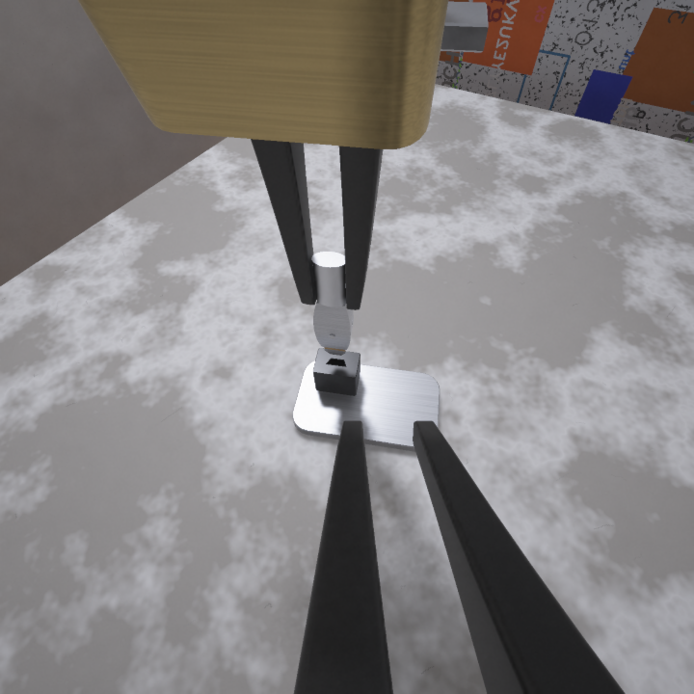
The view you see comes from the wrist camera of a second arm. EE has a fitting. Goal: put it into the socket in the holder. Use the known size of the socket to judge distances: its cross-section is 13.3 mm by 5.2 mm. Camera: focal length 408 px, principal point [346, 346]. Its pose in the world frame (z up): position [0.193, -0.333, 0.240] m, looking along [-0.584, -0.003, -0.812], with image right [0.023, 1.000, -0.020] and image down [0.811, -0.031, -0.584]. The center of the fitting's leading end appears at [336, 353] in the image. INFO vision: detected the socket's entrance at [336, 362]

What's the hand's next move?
It's lined up and straight, so guide it straight in.

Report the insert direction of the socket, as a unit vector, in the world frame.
[0.00, 0.00, -1.00]

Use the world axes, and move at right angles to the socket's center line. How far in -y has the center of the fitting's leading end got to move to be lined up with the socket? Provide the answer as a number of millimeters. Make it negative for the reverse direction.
0.0

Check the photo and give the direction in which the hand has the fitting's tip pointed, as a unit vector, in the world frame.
[0.00, 0.00, -1.00]

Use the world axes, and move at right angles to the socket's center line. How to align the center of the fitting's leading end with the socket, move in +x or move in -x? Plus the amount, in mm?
0.0 mm

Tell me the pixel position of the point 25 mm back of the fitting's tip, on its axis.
[334, 327]

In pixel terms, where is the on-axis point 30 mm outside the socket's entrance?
[334, 332]

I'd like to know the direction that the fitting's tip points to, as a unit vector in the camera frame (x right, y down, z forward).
[0.02, 0.58, 0.81]

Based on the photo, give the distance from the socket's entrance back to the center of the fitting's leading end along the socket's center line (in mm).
9.9

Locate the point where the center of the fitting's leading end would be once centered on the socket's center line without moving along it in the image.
[336, 353]

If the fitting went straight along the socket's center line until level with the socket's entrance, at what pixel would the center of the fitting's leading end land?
[336, 362]
